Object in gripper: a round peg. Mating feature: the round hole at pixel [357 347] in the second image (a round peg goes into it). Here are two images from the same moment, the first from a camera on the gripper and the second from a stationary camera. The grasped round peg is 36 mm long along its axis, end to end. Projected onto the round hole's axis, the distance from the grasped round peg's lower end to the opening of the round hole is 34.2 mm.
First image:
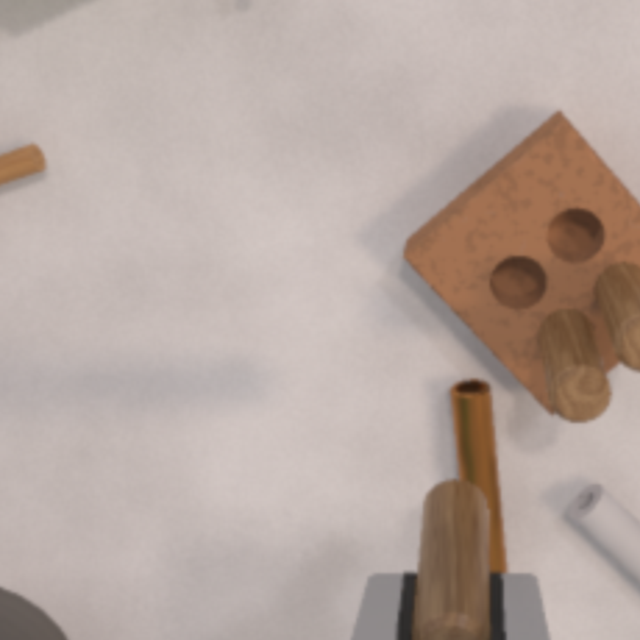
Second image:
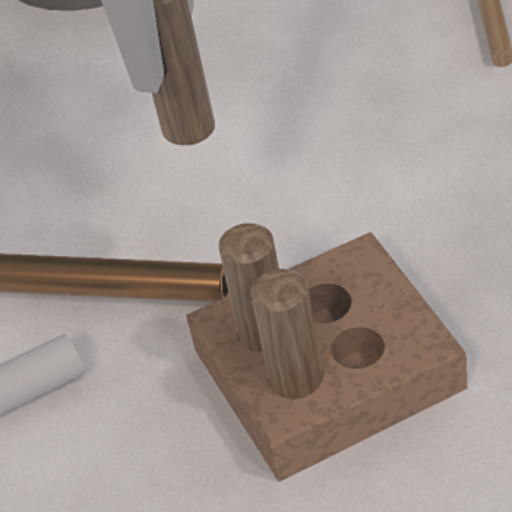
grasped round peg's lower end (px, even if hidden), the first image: [455, 504]
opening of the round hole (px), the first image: [575, 235]
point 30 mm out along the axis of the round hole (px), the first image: [594, 289]
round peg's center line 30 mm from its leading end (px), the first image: [451, 622]
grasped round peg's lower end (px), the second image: [189, 131]
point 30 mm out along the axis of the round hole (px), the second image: [344, 247]
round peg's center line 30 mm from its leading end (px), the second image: [159, 9]
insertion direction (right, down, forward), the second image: [0.03, 0.63, 0.78]
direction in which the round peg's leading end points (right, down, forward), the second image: [0.04, 0.63, 0.78]
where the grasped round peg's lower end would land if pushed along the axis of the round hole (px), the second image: [216, 248]
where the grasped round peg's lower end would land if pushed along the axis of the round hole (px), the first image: [458, 411]

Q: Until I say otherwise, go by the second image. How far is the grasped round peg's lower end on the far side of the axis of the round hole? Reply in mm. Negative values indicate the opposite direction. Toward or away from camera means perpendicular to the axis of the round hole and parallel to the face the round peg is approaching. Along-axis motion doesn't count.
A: 34.3

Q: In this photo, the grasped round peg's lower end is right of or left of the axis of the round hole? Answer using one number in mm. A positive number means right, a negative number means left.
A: -25.0

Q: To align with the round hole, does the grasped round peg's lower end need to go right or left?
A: right

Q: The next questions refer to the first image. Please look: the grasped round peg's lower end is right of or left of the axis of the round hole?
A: left

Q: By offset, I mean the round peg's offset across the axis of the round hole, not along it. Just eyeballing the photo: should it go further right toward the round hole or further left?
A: It should go further right.
